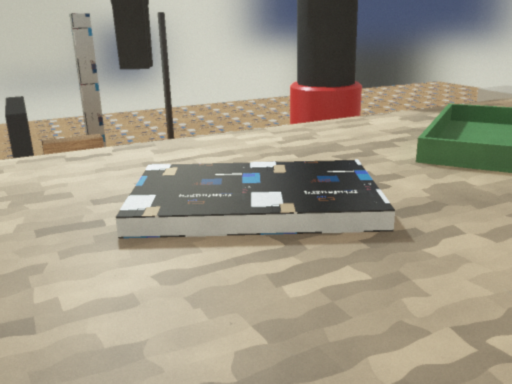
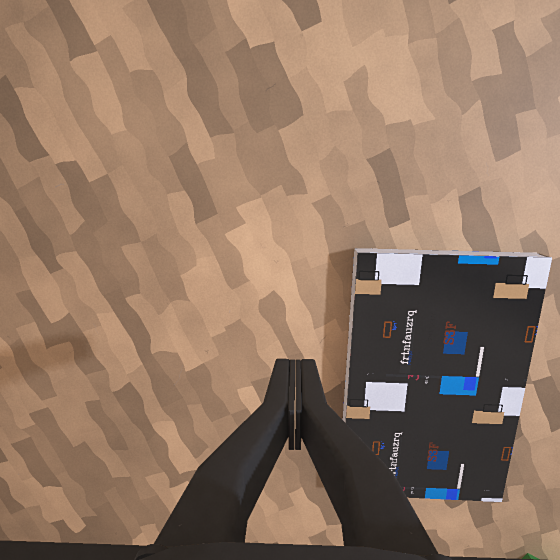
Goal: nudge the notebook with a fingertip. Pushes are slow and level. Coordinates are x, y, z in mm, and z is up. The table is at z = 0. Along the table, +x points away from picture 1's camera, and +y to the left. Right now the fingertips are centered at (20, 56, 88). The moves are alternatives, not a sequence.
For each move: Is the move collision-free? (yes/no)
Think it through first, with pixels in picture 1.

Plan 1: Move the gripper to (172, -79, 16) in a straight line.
Path of the gripper's tip: (136, 67) to (377, 142)
Height above the table: 88 mm to 16 mm
Nothing is in the way.
Answer: yes

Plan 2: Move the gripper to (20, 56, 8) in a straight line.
Path of the gripper's tip: (136, 67) to (154, 249)
Height above the table: 88 mm to 8 mm
Nothing is in the way.
Answer: yes

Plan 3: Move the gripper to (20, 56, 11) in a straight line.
Path of the gripper's tip: (136, 67) to (154, 242)
Height above the table: 88 mm to 11 mm
Nothing is in the way.
Answer: yes
